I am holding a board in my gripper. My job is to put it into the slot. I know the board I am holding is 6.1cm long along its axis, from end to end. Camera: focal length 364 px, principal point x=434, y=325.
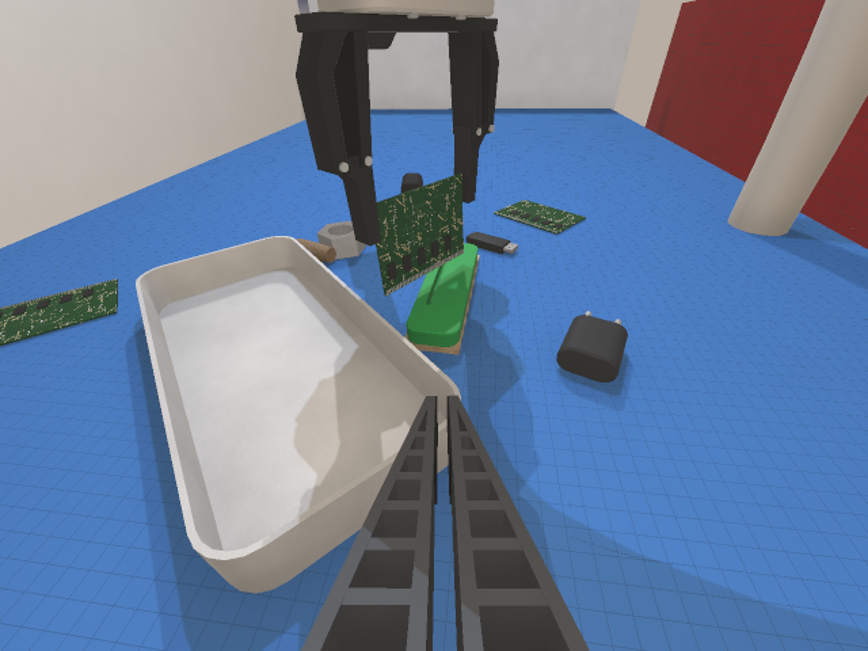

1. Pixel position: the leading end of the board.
x=427, y=272
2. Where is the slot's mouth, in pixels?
x=439, y=273
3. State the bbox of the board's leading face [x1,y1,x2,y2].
[386, 253, 462, 295]
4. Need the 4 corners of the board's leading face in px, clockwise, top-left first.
x=386, y=294, x=460, y=253, x=462, y=254, x=388, y=295
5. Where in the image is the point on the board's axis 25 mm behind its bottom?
x=424, y=240
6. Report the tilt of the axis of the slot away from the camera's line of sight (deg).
60
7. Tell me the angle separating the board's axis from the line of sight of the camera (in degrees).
64
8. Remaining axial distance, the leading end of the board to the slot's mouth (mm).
10.7 mm
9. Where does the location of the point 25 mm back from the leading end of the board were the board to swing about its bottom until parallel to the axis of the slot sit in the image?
x=426, y=241
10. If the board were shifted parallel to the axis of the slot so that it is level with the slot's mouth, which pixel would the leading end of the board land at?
x=428, y=285
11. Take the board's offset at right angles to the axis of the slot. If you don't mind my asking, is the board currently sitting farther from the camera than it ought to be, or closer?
closer
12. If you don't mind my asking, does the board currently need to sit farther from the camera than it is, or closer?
farther
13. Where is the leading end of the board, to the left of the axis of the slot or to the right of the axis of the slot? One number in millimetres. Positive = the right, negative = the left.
-8.6
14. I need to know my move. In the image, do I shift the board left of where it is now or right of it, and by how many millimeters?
Right of it, 8.6 mm
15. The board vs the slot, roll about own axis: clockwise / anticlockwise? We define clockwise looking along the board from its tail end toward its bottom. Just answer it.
clockwise
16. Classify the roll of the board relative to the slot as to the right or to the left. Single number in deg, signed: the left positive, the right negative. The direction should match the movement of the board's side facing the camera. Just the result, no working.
31
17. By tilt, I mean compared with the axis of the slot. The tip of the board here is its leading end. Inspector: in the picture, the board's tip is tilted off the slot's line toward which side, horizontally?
Right
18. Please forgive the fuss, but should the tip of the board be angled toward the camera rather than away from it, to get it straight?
No
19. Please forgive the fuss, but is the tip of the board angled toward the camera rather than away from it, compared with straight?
Yes
